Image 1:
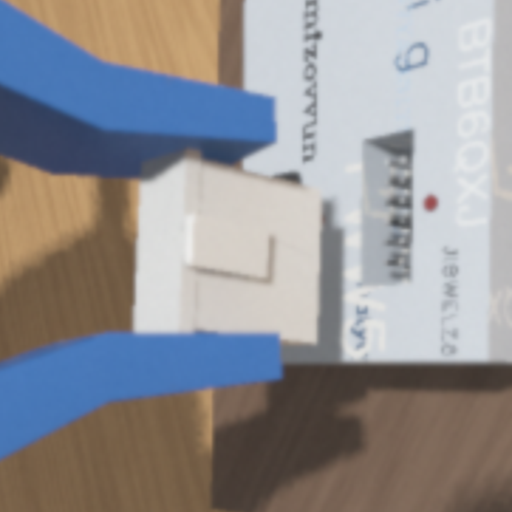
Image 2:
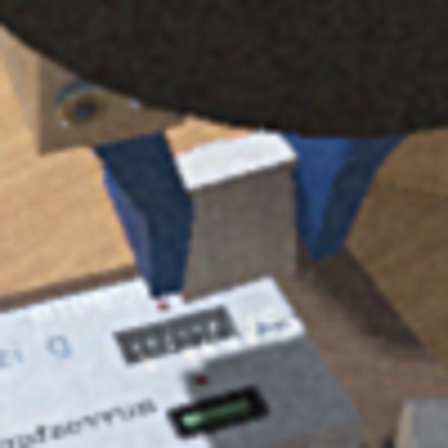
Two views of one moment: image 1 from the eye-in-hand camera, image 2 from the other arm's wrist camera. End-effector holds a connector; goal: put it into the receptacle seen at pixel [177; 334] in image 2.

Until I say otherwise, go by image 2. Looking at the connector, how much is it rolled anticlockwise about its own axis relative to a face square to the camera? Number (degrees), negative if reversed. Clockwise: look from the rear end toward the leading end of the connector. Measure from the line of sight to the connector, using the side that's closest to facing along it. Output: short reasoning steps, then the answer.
Across its leading end, its midline runs from (175, 291) to (286, 256)
Square to the camera, that would run from (171, 278) to (291, 269)
So it's rolled about 19° anticlockwise
Answer: 19
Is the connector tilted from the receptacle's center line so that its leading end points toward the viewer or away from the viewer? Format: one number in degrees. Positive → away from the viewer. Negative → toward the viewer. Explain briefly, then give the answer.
Leading end at (231, 274)
20 mm back along its center line: (222, 164)
If it were straight, that would be at (228, 162)
The difference has a component of 1.9 px toward the viewer
At about 3.89 px/mm, that's 1.9 / 3.89 = 0.5 mm
Its rear end leans asin(0.5 / 20) = 1° that way, so its leading end points away from the viewer
Answer: 1
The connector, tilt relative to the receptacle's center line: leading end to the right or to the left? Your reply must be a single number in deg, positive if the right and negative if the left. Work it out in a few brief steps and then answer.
Leading end at (231, 274)
20 mm back along its center line: (222, 164)
If it were straight, that would be at (228, 162)
The difference has a component of 6.4 px to the left
At about 7.08 px/mm, that's 6.4 / 7.08 = 0.9 mm
Its rear end leans asin(0.9 / 20) = 3° that way, so its leading end points to the right
Answer: 3
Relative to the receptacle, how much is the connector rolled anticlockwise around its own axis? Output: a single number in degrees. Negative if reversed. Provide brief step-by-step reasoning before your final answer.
Across its leading end, its midline runs from (175, 291) to (286, 256)
Matched to the receptacle, that would run from (174, 290) to (286, 257)
So it's rolled about 1° anticlockwise
Answer: 1
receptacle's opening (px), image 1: (386, 210)
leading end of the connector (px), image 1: (298, 269)
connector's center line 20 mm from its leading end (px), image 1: (164, 245)
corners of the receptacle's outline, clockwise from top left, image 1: (362, 140), (414, 128), (411, 283), (359, 287)
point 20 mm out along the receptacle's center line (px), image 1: (267, 189)
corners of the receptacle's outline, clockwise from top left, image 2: (111, 332), (224, 303), (242, 335), (127, 366)
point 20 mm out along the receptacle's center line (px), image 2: (171, 229)
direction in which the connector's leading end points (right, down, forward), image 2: [0.08, 0.83, 0.55]
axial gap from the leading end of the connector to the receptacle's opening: 11.8 mm
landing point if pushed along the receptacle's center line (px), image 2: (232, 334)
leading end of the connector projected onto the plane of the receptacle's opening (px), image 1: (365, 276)
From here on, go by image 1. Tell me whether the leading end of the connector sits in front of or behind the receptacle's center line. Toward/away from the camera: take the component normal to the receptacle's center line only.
behind
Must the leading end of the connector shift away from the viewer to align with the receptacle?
no
